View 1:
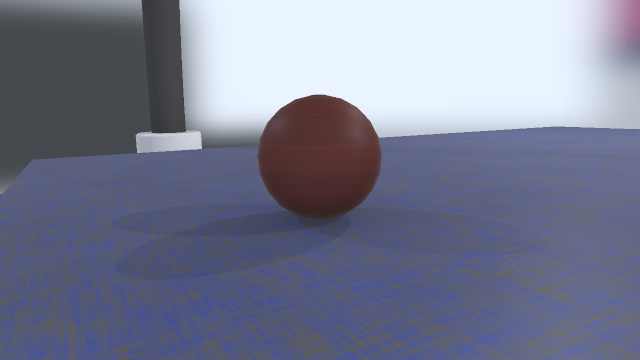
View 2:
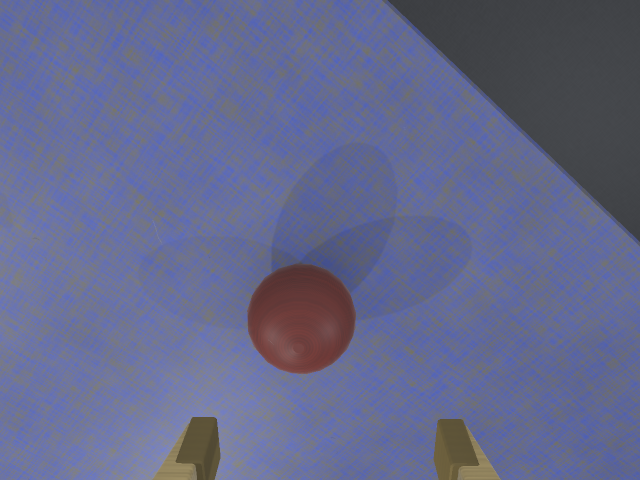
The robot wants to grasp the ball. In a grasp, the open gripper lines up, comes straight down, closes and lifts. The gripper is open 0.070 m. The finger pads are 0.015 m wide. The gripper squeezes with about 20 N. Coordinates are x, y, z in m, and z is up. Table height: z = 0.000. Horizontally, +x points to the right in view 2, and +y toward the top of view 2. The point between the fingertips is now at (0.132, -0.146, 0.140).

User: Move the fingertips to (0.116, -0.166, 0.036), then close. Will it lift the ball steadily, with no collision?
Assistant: Yes

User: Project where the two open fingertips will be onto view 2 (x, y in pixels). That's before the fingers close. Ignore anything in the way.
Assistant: (233, 325) and (363, 325)

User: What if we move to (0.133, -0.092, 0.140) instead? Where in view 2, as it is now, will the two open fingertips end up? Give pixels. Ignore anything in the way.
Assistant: (209, 288) and (454, 289)
